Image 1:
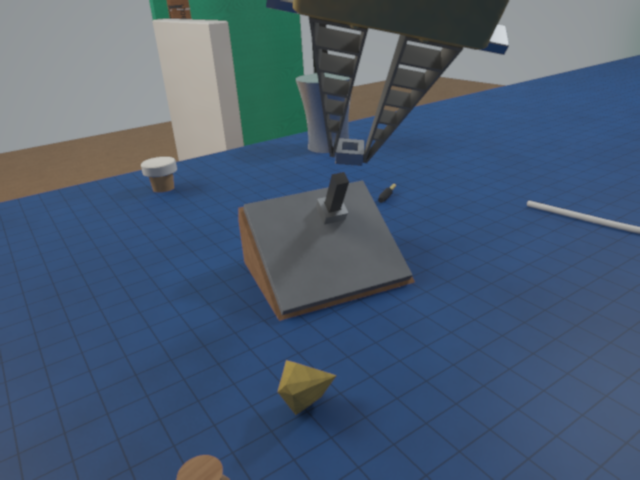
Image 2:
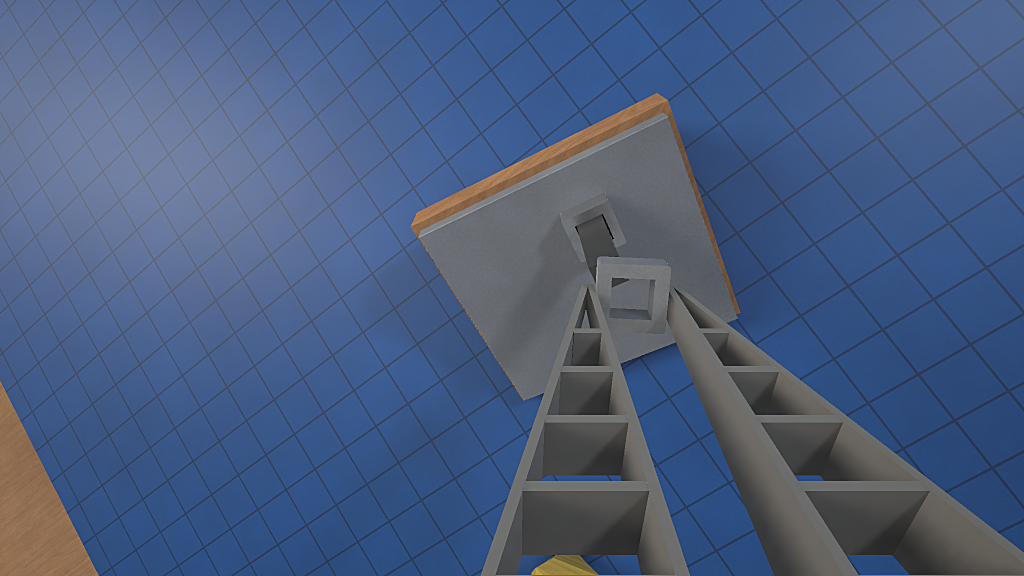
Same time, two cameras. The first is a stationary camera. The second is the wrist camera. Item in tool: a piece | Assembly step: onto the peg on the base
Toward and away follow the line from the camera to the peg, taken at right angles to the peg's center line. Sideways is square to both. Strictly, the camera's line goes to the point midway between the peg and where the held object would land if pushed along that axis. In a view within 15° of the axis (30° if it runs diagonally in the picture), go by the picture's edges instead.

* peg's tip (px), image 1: (340, 178)
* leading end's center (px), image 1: (349, 158)
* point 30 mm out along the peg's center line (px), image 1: (349, 147)
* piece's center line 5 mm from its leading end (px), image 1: (349, 151)
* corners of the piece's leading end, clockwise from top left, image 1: (336, 149), (362, 152), (362, 166), (334, 164)
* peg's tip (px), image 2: (608, 274)
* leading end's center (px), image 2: (628, 289)
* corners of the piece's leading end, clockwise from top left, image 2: (597, 256), (665, 258), (659, 323), (593, 319)
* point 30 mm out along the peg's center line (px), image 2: (628, 330)
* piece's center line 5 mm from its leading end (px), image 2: (630, 294)
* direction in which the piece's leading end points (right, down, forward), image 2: [0.13, -0.25, 0.96]
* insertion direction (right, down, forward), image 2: [0.00, -0.49, 0.87]
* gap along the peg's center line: 1.66 cm
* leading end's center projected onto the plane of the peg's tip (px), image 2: (617, 262)
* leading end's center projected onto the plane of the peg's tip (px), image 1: (344, 174)

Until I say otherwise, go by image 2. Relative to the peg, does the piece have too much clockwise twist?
Yes.

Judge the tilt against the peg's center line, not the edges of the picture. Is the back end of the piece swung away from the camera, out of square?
No

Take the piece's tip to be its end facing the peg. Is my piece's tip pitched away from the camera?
Yes.

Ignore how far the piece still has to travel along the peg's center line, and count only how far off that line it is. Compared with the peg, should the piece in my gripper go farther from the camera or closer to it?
It should go farther from the camera.

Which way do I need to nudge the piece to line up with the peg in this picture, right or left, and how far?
Left, 3.7 mm

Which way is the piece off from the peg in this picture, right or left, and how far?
Right, 3.7 mm
